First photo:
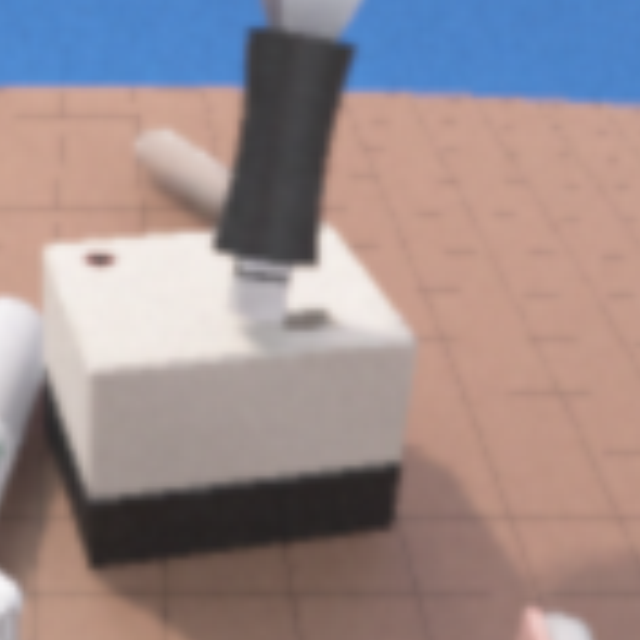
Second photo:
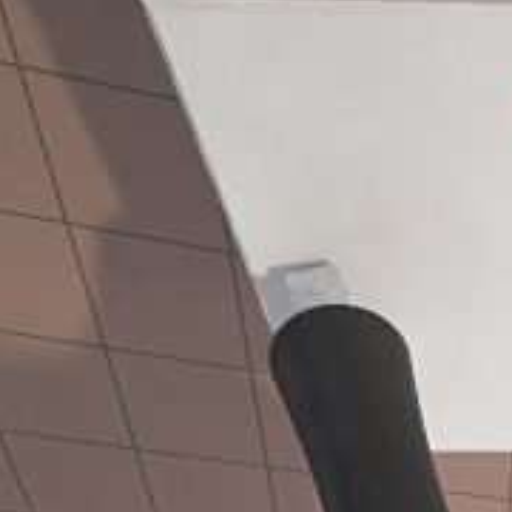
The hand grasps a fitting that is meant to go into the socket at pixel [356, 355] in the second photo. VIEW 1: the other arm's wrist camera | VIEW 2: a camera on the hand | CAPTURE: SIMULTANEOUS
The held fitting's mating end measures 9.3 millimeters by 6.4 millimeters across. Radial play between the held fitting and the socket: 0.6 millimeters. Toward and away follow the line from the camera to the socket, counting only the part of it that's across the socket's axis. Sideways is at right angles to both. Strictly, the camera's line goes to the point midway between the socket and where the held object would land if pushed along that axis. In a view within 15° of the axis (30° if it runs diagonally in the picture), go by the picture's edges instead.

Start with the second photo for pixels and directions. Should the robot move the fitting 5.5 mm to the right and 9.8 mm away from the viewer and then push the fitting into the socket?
No. Tilt the fitting's tail end 20 degrees to the left and 5 degrees toward the viewer, pivoting on its leading end. Then make that move, and push it straight in.
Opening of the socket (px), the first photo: [308, 318]
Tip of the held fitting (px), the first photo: [254, 316]
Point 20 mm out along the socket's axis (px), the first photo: [316, 222]
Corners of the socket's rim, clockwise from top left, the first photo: [275, 311], [327, 306], [341, 325], [288, 330]
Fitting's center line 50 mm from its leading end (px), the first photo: [300, 47]
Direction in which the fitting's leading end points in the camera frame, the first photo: [-0.15, 0.95, 0.28]
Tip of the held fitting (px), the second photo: [320, 294]
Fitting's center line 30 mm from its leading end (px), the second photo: [380, 492]
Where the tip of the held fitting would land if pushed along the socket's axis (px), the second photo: [323, 283]
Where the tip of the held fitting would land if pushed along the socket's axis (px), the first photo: [253, 326]
